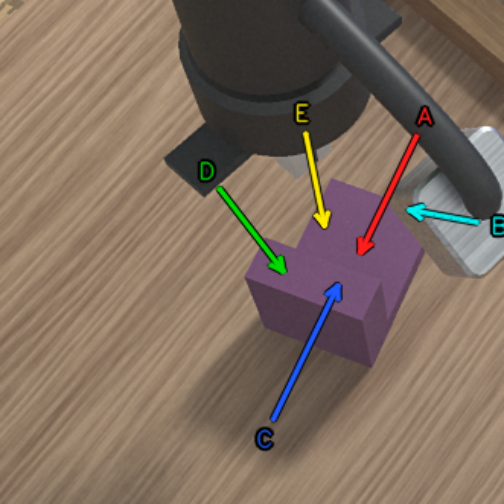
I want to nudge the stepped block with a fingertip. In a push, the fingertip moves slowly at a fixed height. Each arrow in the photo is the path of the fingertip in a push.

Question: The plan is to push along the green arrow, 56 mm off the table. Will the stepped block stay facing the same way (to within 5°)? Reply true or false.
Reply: false
